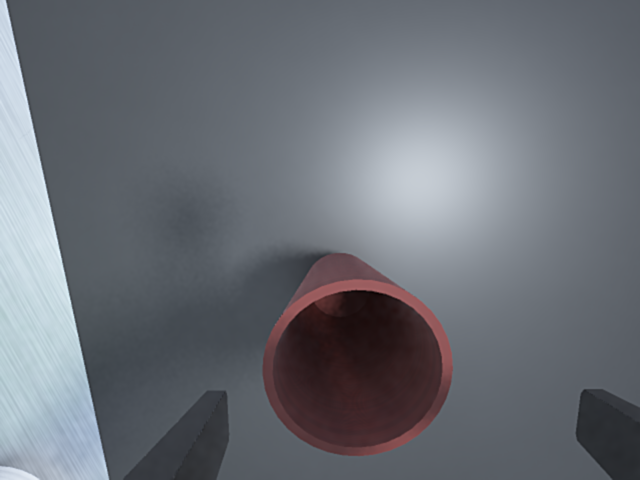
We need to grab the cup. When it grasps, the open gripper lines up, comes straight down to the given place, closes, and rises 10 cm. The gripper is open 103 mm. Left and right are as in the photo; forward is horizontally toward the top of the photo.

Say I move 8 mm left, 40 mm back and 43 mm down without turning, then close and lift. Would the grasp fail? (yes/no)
yes

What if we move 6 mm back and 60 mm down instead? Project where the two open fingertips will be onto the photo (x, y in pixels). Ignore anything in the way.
(265, 339) and (475, 338)

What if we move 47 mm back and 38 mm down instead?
(258, 451) and (492, 450)

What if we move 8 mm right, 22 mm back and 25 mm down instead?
(269, 419) and (537, 419)

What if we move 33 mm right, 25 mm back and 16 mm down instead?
(337, 447) and (626, 446)
